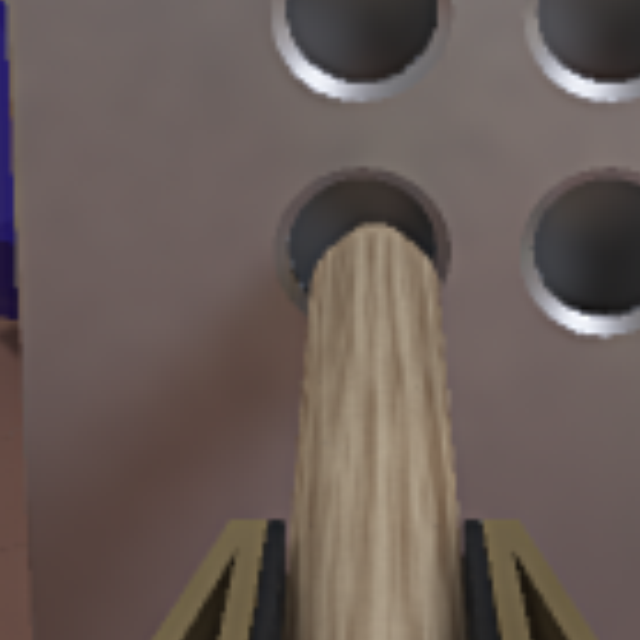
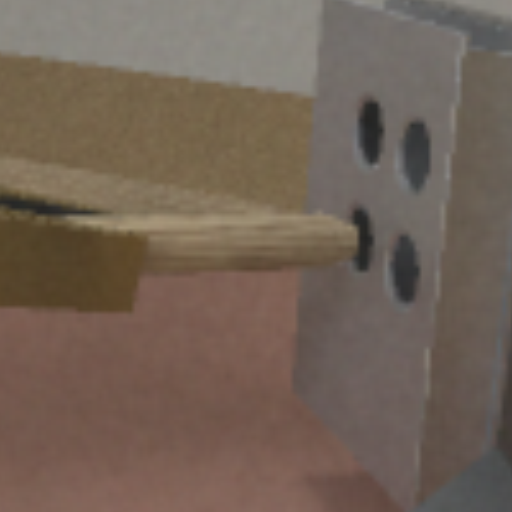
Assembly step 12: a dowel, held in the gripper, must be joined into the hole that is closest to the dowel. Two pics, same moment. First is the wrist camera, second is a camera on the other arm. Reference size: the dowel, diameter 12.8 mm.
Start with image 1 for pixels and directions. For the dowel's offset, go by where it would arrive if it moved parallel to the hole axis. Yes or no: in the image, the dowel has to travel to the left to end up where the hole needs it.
Yes

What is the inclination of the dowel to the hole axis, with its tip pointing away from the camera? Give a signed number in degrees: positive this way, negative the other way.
0
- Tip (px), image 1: (374,258)
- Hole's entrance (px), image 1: (362,252)
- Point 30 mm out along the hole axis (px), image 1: (359,405)
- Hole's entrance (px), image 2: (357,239)
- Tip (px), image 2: (352,240)
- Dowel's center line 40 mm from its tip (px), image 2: (186,244)
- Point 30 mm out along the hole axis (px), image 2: (235,241)
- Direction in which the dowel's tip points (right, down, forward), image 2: [0.91, -0.04, 0.42]
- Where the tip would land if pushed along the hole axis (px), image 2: (359,240)
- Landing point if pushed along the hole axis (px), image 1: (374,251)

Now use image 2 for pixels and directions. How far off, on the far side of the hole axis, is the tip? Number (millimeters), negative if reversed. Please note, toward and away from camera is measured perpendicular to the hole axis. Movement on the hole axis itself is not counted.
-1.3

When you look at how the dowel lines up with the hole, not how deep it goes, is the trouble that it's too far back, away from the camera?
No
